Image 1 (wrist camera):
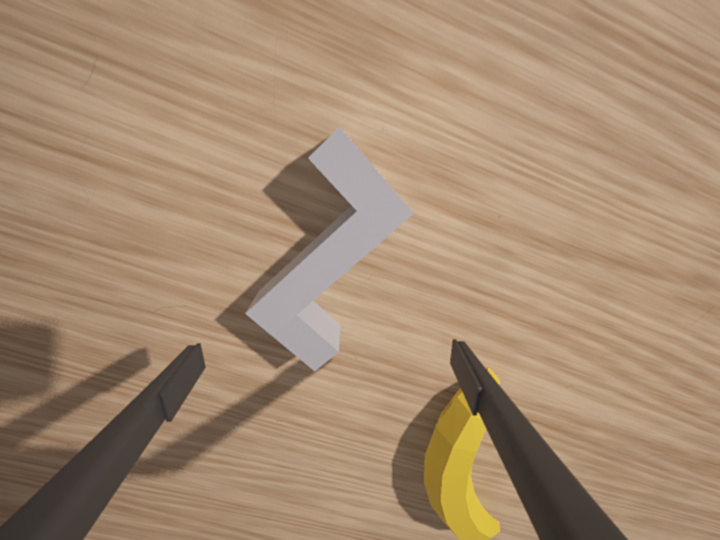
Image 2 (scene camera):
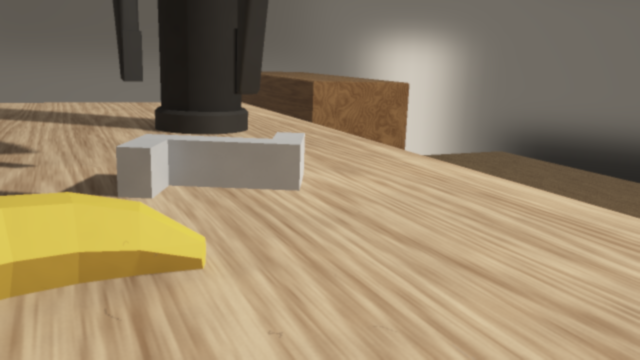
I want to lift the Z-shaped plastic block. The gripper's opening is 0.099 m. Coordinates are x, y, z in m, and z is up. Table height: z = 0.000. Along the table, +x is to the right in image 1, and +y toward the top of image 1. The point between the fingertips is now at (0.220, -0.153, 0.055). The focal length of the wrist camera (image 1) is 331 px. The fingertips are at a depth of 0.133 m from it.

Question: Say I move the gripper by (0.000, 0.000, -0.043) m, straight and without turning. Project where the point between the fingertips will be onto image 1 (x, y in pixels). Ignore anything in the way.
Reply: (333, 303)

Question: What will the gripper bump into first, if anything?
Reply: Nothing

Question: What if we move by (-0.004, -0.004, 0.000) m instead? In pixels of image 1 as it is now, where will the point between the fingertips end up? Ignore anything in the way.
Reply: (319, 361)

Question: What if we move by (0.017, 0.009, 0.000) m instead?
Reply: (371, 333)

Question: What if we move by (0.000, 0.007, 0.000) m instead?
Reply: (327, 337)

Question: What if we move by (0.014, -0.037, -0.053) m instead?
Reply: (359, 351)

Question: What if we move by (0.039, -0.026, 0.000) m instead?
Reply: (420, 402)

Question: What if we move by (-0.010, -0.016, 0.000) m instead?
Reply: (306, 385)

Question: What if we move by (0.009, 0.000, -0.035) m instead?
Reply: (351, 311)
